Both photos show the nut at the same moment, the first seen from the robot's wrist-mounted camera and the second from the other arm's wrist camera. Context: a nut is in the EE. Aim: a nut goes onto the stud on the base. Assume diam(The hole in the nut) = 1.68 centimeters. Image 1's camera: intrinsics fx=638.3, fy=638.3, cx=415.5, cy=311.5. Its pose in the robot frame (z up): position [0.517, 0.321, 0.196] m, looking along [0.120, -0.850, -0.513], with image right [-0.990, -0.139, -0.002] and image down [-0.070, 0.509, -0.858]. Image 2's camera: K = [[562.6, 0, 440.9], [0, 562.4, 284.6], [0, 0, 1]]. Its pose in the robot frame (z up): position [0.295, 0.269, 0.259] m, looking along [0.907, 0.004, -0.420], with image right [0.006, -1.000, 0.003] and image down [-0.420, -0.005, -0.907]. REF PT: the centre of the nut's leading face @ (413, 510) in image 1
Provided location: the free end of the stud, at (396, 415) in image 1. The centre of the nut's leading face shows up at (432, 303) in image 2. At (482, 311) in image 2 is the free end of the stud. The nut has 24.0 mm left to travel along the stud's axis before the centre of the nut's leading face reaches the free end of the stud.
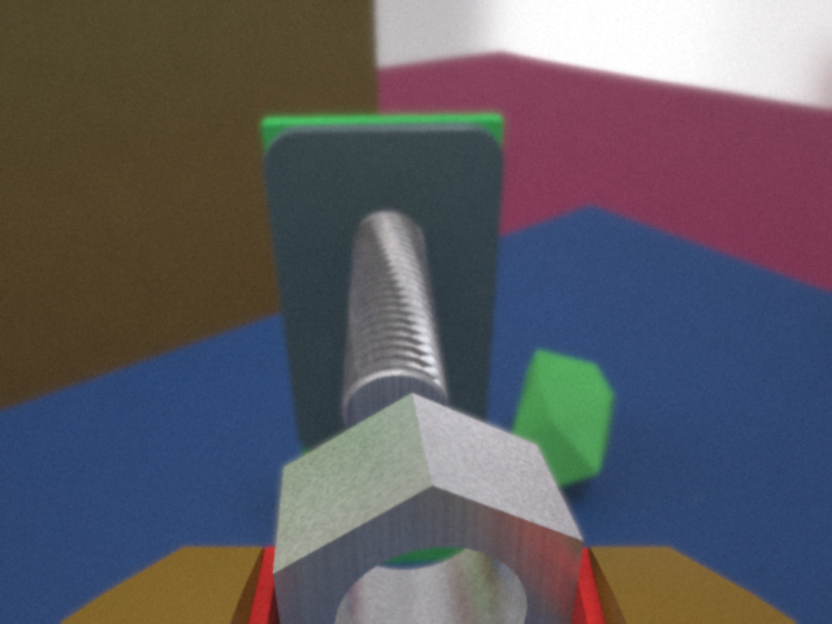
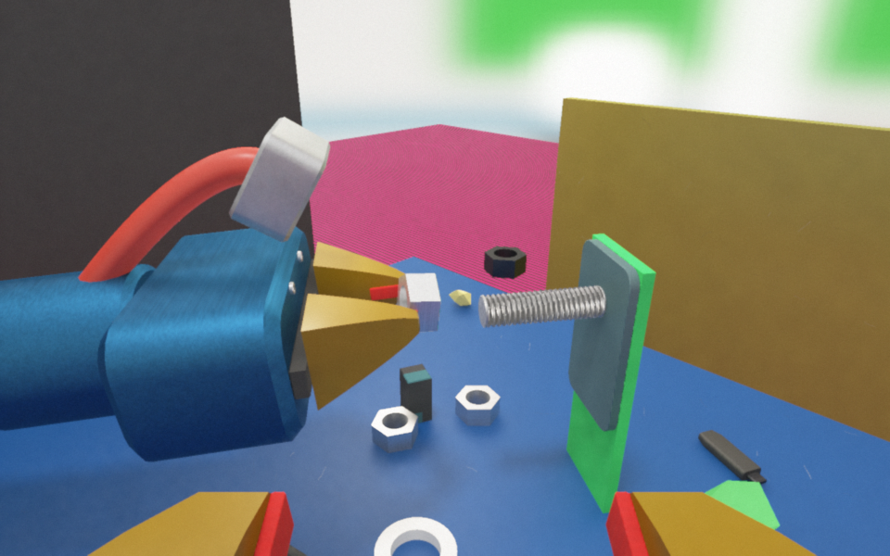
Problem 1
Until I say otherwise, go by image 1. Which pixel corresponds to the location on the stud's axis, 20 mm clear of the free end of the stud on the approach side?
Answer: (401, 527)

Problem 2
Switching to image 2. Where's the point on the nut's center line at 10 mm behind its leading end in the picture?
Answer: (410, 303)

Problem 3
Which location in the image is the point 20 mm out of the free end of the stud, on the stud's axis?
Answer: (440, 315)

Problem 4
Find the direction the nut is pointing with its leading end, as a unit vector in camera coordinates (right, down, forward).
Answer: [0.96, -0.01, 0.27]

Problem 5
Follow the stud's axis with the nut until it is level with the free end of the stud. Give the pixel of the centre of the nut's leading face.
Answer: (483, 299)

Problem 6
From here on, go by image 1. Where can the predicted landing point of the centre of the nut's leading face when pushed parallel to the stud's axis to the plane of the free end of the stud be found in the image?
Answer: (404, 374)

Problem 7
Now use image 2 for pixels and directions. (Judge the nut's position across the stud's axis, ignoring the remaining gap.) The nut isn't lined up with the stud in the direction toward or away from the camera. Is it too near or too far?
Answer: Too near

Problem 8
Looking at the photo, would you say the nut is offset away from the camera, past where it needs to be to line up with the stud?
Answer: No

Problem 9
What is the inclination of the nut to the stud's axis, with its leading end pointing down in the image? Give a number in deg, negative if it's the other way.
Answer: 3.3

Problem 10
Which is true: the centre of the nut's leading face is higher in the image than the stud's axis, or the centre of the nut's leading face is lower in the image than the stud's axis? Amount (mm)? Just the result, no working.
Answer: Higher, 6 mm

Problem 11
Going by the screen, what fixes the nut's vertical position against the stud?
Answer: Bring it lower

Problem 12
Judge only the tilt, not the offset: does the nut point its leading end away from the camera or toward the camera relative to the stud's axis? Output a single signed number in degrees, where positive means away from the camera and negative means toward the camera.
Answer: 6.2

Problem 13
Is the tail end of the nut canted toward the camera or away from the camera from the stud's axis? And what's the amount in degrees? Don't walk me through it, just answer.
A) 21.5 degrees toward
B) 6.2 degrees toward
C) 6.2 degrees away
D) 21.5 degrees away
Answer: B
